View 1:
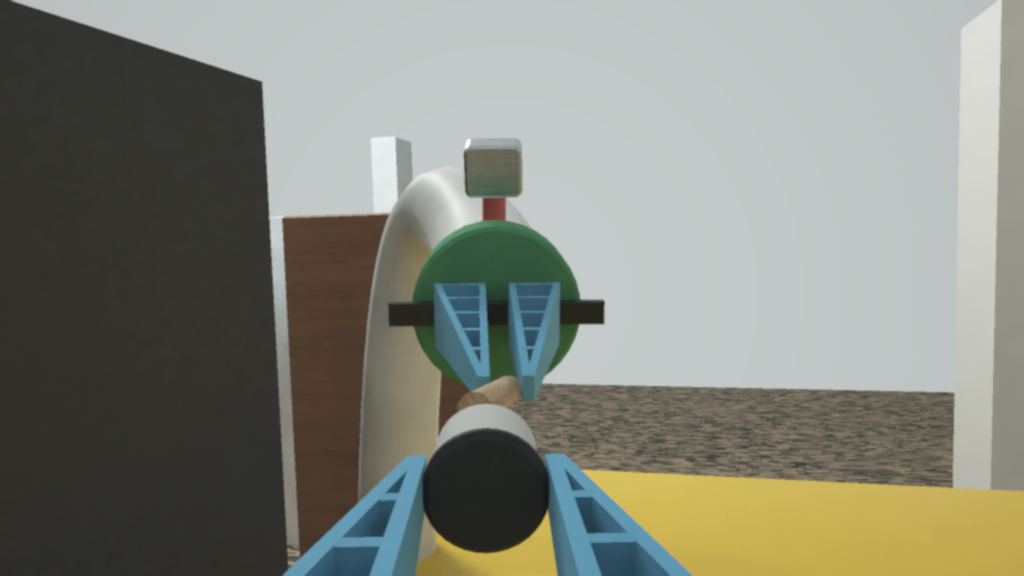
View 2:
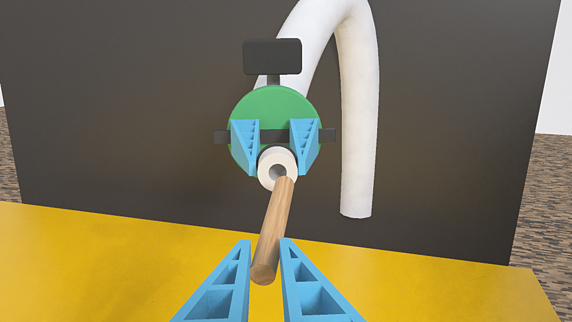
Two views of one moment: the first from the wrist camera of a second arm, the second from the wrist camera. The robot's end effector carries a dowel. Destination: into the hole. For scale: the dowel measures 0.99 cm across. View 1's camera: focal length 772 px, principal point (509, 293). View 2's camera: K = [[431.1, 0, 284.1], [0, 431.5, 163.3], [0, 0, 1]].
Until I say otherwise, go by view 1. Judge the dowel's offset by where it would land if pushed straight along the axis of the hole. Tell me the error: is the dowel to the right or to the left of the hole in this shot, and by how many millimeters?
To the left, 3.0 millimeters
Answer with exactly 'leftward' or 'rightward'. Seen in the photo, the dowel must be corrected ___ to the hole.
rightward
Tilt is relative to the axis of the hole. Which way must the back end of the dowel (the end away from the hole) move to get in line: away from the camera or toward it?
Toward it
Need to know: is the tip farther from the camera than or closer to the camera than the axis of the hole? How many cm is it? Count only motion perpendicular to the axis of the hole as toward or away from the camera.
Closer, 0.09 cm
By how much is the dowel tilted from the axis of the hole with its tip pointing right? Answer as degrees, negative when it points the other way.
-9
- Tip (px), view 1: (475, 410)
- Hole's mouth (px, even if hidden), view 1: (486, 452)
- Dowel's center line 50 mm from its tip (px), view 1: (500, 394)
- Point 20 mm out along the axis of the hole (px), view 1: (486, 424)
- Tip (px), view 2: (284, 184)
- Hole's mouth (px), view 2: (277, 172)
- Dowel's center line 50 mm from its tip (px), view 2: (270, 242)
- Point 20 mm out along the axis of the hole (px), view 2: (278, 182)
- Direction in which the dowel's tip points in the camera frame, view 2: [0.12, -0.42, 0.90]
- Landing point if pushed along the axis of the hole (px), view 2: (282, 170)
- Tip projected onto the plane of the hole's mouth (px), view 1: (473, 448)
